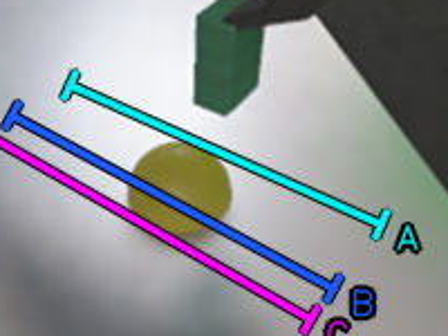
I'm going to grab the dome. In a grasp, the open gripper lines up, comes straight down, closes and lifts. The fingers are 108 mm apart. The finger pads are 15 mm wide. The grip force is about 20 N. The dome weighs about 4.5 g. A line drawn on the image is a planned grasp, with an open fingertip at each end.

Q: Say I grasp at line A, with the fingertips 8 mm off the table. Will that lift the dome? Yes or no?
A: No
